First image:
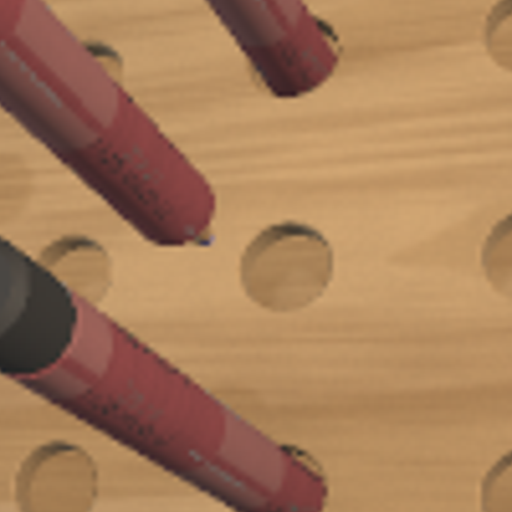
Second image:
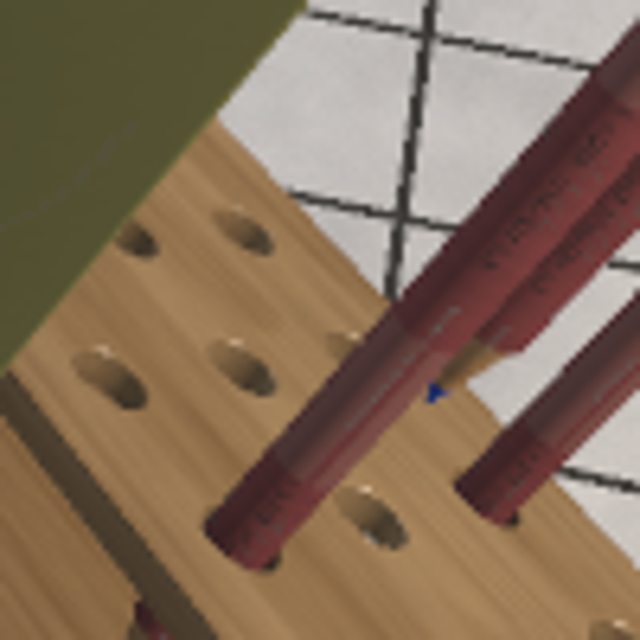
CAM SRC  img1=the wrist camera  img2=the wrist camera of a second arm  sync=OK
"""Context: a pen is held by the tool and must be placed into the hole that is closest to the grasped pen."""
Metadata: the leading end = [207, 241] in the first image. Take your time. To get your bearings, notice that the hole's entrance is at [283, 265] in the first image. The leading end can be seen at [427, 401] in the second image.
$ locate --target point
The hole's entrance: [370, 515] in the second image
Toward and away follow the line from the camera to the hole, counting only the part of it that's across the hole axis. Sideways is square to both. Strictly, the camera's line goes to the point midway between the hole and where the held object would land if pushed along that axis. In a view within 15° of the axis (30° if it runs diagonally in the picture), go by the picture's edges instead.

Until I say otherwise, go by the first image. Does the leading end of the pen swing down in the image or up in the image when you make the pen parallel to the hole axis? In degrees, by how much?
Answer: 0.0°
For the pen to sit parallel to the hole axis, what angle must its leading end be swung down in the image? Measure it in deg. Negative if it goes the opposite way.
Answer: 0.0
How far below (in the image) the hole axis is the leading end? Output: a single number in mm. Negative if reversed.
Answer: 2
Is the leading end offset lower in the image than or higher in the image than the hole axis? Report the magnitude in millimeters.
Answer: lower, 2 mm
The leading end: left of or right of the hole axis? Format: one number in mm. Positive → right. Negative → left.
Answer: -4
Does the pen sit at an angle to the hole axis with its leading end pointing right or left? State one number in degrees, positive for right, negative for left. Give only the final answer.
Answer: 0.0
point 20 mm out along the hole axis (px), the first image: [239, 217]
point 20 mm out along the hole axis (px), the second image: [465, 414]
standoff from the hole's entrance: 18 mm
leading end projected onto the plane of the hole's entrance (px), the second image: [341, 494]
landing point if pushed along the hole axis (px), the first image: [250, 283]
